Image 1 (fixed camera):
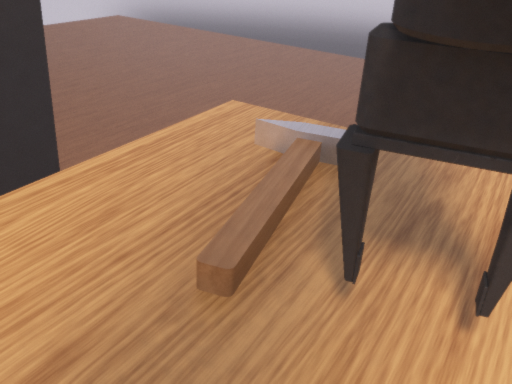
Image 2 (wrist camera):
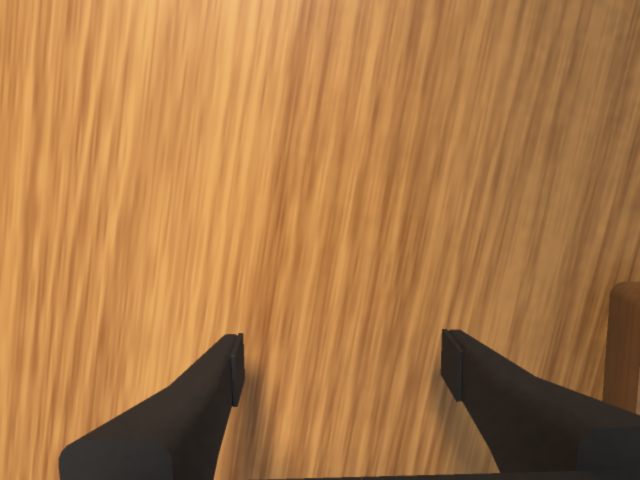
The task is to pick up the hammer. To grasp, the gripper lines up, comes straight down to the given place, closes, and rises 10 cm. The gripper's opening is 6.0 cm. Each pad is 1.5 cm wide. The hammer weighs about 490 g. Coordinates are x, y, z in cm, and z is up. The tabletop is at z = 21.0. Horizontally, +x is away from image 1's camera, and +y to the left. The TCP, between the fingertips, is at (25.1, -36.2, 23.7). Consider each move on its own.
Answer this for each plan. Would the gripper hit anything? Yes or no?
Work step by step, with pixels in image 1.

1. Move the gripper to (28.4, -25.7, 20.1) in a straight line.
Path of the gripper's tip: (414, 291) to (216, 298)
Height above the table: 2.7 cm to -0.9 cm
After 6.3 cm, a finger hits the hammer at (234, 266).
Answer: Yes

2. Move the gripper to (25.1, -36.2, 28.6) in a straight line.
Path of the gripper's tip: (414, 291) to (434, 209)
Height above the table: 2.7 cm to 7.6 cm
Nothing is in the way.
Answer: No

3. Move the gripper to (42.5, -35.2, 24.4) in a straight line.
Path of the gripper's tip: (414, 291) to (346, 151)
Height above the table: 2.7 cm to 3.4 cm
Nothing is in the way.
Answer: No
